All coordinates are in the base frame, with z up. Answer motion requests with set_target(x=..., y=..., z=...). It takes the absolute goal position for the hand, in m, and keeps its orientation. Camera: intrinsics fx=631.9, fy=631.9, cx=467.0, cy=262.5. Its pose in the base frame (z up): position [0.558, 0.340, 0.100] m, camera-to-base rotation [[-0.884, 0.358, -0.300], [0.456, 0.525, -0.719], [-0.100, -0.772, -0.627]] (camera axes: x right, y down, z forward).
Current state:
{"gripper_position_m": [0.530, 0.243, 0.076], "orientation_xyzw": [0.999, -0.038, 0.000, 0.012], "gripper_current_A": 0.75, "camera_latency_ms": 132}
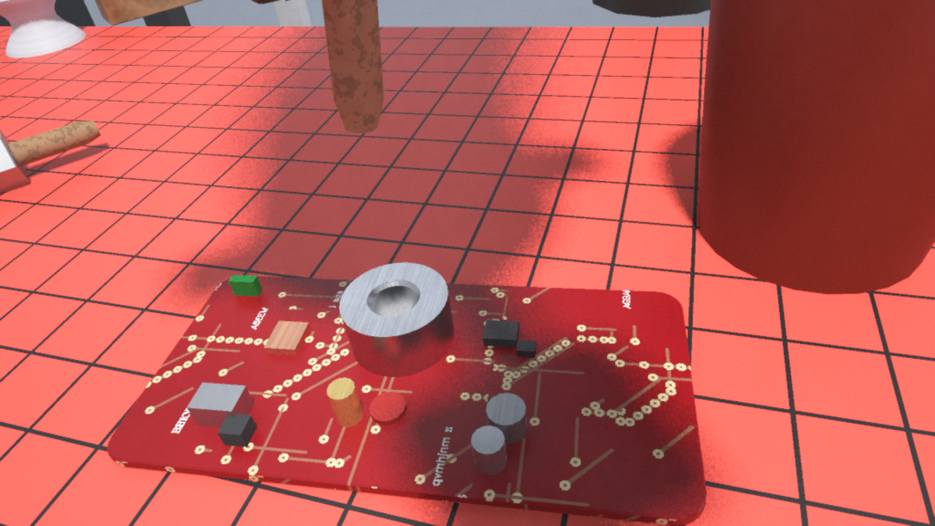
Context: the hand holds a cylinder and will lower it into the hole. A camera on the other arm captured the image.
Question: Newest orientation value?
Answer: [0.999, -0.038, 0.000, 0.012]
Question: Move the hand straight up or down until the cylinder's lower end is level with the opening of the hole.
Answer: set_target(x=0.530, y=0.243, z=0.037)
